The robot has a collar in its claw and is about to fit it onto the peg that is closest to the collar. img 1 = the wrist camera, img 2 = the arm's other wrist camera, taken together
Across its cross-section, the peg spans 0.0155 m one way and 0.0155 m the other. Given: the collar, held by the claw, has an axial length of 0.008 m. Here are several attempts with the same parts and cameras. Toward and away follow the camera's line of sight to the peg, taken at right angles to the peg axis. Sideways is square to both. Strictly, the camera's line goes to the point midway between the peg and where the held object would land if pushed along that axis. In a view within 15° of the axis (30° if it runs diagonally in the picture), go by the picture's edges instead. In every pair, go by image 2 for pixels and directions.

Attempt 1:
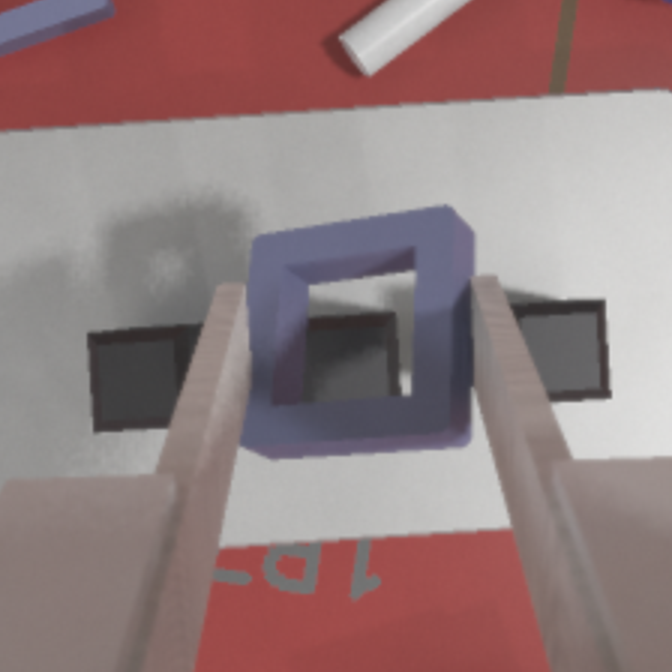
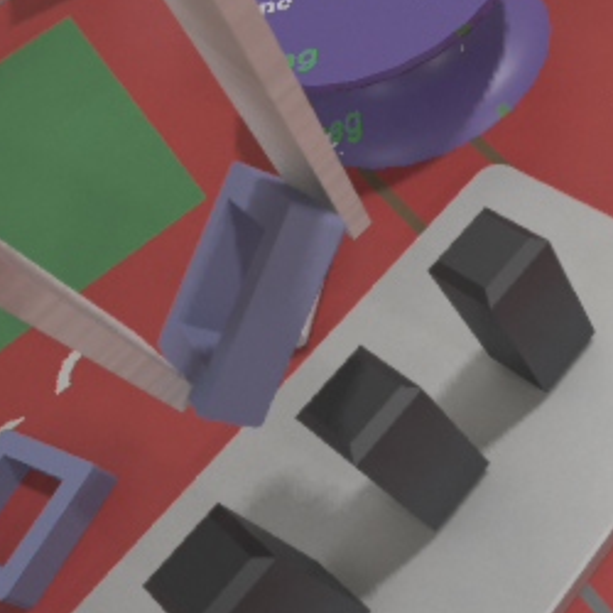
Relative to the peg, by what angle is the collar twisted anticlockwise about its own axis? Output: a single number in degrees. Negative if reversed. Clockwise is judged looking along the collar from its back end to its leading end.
-2
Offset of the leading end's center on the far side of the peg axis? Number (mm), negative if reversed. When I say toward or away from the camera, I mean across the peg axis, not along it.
+4.3
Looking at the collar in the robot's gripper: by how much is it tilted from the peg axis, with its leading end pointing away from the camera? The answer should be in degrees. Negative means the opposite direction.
-21
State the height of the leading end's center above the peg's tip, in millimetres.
23.4

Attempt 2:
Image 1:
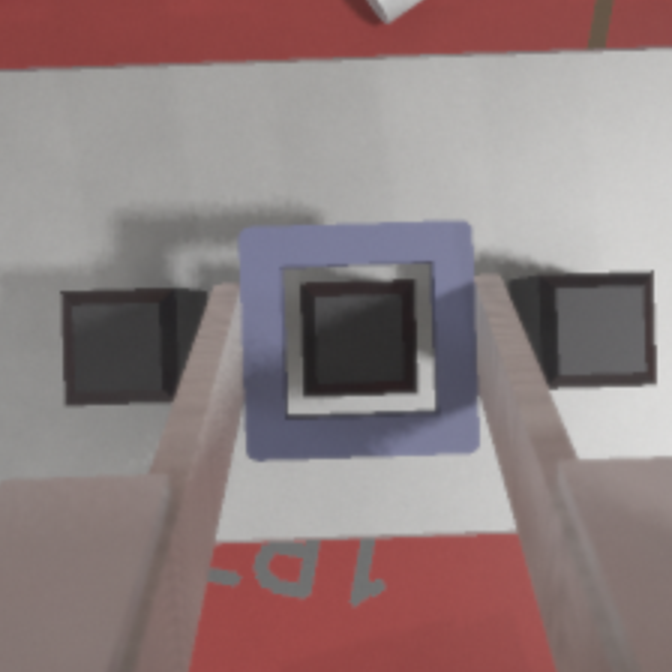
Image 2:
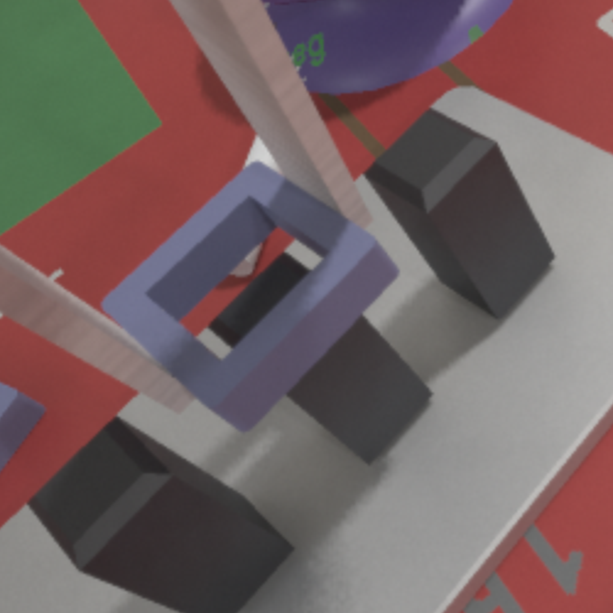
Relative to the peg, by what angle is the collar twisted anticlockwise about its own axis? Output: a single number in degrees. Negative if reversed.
0
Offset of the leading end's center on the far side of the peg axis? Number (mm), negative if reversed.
0.0
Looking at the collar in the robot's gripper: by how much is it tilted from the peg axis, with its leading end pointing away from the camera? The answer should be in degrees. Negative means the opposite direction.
0
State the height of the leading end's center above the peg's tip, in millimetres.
0.5

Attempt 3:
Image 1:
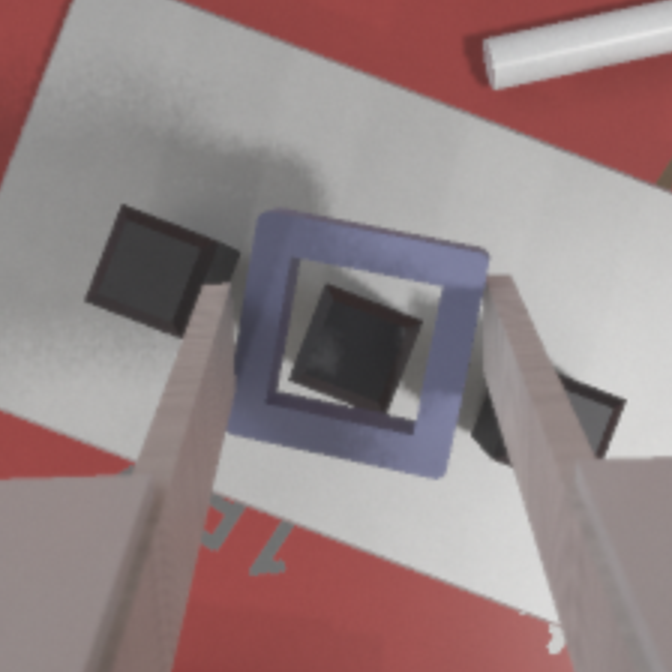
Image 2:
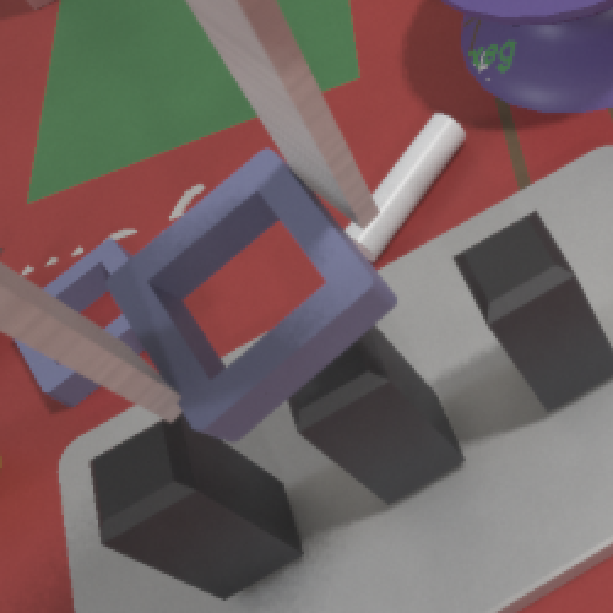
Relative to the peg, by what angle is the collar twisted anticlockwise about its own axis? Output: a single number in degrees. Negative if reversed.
+10
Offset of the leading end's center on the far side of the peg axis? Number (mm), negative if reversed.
+2.6
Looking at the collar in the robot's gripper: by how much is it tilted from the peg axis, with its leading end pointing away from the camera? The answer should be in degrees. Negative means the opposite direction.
+9
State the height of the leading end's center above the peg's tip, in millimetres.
14.7
